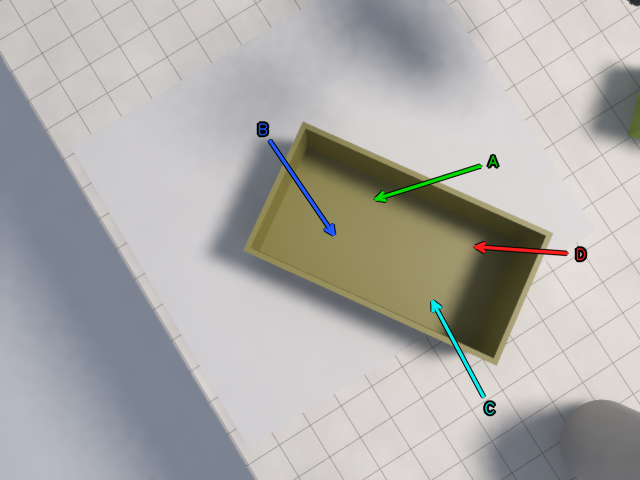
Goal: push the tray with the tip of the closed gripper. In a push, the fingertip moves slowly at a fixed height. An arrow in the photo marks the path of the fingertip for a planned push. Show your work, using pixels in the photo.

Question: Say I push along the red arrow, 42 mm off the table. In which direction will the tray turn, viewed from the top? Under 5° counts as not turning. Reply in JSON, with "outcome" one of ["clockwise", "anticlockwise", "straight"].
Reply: Center of mass: [391, 244]
Path: [566, 253] to [476, 246]
Looking along the push, its line passes 2 mm right of the center of mass.
That leaves almost no lever to turn it.
Answer: {"outcome": "straight"}
